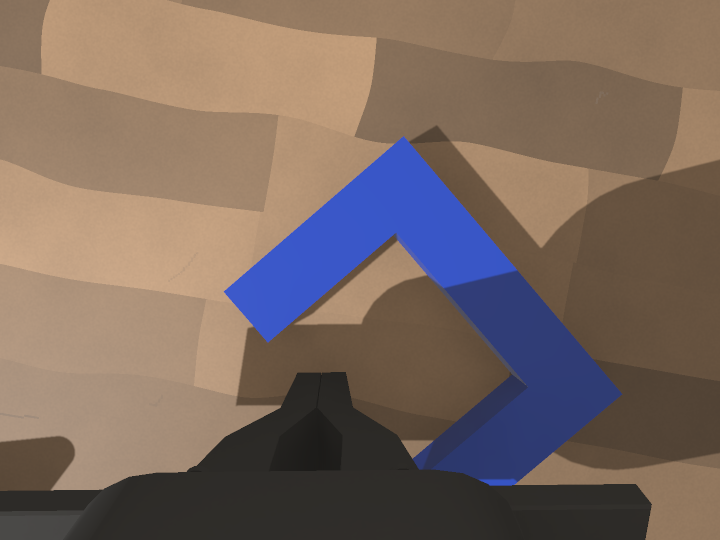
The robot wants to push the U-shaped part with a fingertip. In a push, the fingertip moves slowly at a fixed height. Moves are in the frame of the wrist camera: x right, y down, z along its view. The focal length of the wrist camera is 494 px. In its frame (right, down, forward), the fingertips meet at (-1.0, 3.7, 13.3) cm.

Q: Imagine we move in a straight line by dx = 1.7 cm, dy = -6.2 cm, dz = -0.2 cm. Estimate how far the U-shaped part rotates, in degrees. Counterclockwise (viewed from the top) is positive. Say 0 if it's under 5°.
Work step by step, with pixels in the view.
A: The push goes from (322, 405) to (384, 176).
In the view, it goes mostly up.
The center of mass is at (439, 322).
The push's line passes left of the center of mass.
Pushing up, left of the center of mass, turns it clockwise.
Answer: -37
